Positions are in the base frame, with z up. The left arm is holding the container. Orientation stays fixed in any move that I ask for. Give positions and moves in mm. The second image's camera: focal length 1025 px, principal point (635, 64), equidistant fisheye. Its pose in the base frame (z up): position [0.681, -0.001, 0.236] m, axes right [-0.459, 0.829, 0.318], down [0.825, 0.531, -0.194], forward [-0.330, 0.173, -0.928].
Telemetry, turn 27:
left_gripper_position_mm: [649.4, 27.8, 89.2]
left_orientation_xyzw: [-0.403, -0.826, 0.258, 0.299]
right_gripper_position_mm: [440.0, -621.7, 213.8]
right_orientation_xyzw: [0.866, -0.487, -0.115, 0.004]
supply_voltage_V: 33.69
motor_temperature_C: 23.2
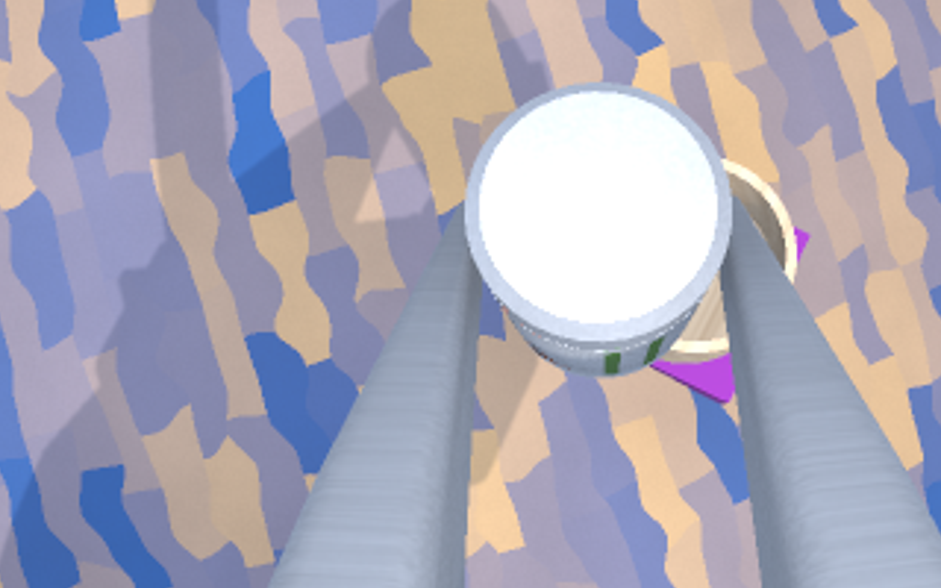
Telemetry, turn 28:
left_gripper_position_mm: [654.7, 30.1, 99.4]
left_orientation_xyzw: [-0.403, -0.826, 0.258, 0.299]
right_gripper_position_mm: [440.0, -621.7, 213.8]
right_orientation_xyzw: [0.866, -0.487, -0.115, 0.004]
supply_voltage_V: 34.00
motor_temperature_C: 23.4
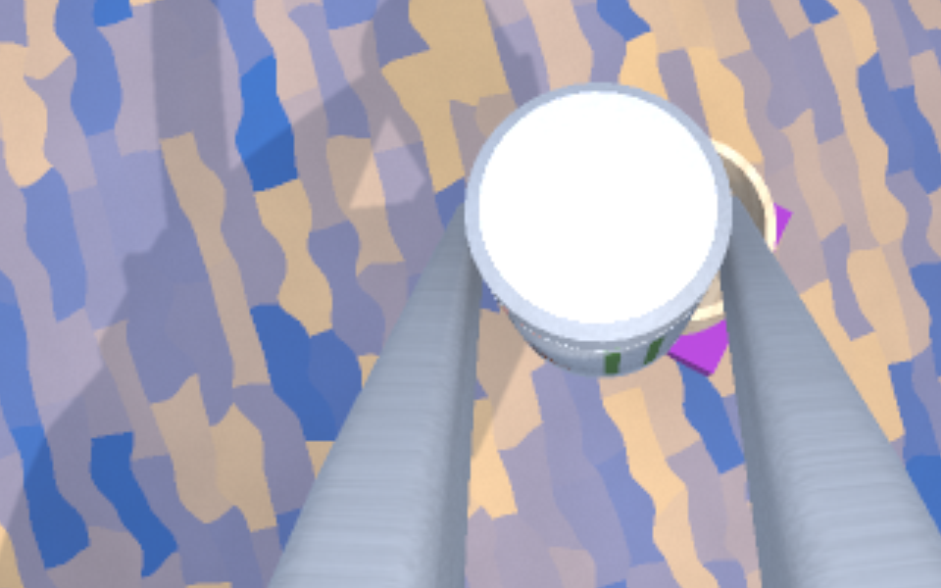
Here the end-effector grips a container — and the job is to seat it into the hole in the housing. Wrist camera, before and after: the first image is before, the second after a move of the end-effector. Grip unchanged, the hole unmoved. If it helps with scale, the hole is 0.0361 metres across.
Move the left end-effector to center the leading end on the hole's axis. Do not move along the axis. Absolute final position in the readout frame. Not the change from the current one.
[630.9, 35.9, 101.4]
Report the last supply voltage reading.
34.00 V
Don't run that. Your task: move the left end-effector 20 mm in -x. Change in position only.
[-20.0, 0.0, 0.0]
